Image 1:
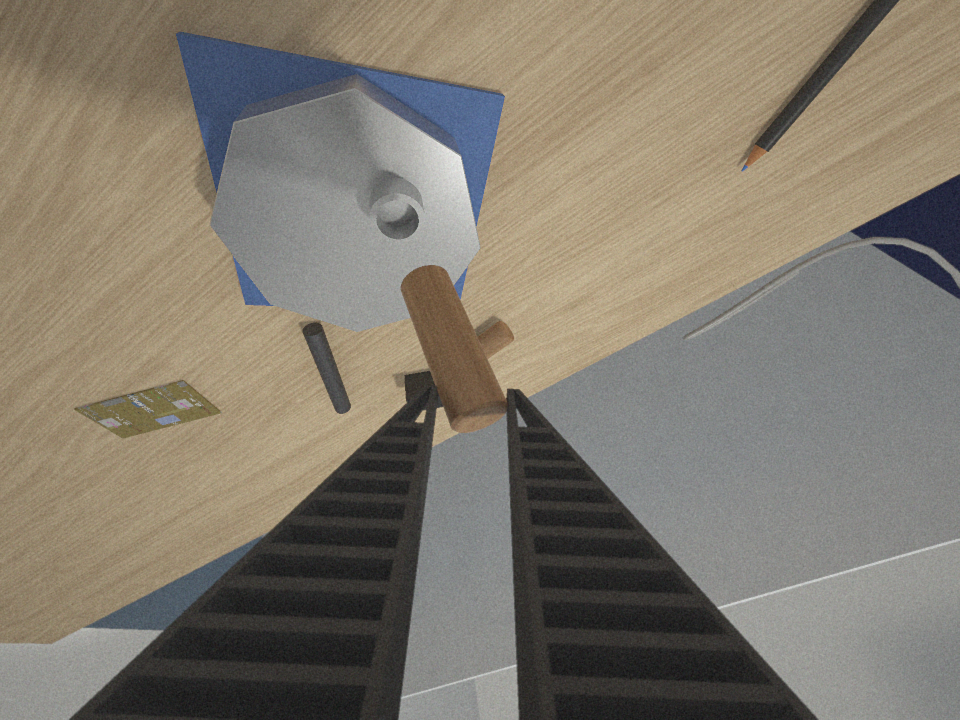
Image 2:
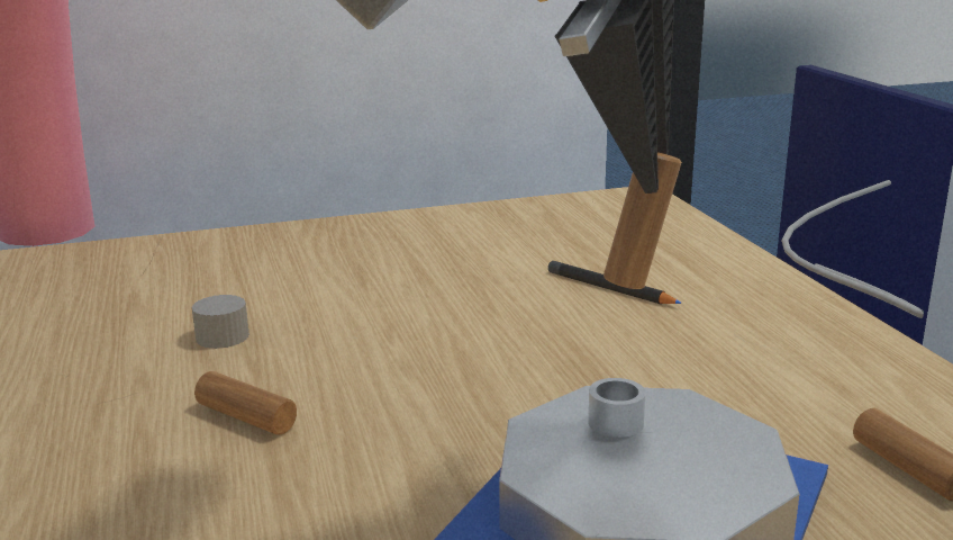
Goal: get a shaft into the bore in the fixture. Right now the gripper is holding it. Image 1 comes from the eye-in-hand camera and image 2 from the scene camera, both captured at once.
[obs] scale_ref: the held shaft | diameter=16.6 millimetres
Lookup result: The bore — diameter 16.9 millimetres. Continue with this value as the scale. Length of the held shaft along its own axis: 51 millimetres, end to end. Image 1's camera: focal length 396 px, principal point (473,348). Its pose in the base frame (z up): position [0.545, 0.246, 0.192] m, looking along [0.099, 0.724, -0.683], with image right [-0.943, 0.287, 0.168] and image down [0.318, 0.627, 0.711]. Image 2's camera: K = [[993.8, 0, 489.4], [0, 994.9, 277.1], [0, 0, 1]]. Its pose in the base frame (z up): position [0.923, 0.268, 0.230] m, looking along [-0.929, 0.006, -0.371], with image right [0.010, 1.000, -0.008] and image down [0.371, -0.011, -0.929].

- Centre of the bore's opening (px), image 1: (397,220)
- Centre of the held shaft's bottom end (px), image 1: (424,281)
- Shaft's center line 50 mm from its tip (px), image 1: (479,415)
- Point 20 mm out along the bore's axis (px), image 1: (399,247)
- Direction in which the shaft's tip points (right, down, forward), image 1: [-0.36, -0.80, 0.49]
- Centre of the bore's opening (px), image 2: (617,390)
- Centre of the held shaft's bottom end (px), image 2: (623,282)
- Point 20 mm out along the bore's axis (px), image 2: (619,345)
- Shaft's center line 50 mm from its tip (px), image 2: (659,157)
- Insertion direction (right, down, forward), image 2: [0.01, 0.93, 0.37]
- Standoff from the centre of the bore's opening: 43.5 mm
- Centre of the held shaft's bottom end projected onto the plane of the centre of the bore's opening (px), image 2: (618,382)
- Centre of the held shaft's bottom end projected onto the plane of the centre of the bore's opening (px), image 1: (415,217)
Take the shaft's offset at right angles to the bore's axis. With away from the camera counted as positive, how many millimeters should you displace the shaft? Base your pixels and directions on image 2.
-7.2 mm
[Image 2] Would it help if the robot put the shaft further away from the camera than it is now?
No
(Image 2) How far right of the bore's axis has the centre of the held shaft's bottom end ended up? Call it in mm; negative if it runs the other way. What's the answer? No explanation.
0.4
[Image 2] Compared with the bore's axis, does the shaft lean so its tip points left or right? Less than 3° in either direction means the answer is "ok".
Left
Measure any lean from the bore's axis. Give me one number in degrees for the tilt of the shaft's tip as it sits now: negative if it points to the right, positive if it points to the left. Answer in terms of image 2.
+13°
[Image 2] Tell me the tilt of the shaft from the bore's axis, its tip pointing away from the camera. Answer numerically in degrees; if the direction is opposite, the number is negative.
-10
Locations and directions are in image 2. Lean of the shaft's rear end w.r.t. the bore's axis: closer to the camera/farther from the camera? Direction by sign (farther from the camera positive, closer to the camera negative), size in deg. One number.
10
